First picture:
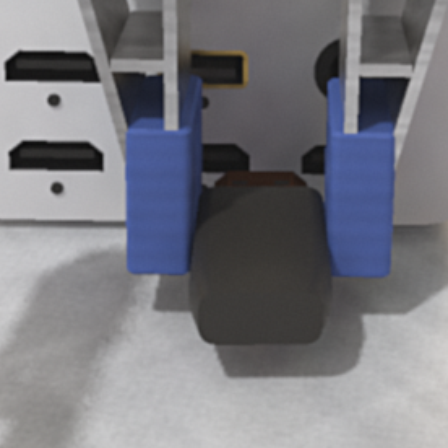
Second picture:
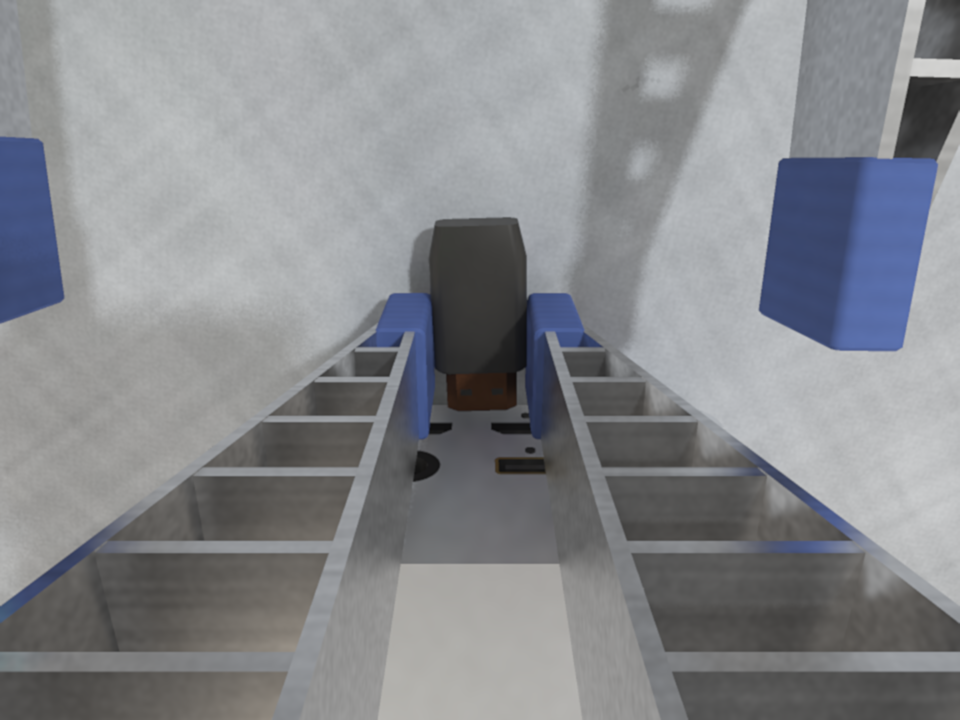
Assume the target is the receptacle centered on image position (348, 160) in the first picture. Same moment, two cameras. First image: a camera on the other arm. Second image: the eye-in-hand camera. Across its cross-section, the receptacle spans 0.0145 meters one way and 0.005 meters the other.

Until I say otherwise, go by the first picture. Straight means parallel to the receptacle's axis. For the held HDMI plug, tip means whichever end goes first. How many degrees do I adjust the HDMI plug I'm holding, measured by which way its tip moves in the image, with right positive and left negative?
2°

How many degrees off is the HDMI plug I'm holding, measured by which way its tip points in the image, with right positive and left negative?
-2°

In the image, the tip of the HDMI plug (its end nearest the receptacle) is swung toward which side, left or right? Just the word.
left

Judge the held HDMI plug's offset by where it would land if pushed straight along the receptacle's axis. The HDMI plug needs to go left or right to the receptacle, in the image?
Right

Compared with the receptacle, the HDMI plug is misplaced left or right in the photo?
Left

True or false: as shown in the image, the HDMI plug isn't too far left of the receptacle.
False

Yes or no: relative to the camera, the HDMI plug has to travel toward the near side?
Yes

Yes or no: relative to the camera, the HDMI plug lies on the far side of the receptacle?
Yes
